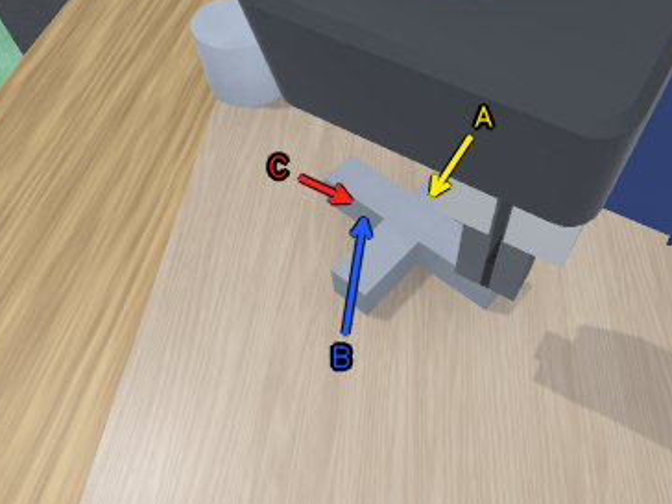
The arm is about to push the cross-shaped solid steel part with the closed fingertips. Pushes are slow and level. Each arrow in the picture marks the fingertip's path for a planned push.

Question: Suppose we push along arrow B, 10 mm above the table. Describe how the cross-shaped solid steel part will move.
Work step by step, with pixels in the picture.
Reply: The push goes from (345, 332) to (363, 220).
In the picture, it goes mostly up.
The center of mass is at (414, 228).
The push's line passes left of the center of mass.
Pushing up, left of the center of mass, turns it clockwise.
Answer: It slides, and turns clockwise by about 30° (seen from above).
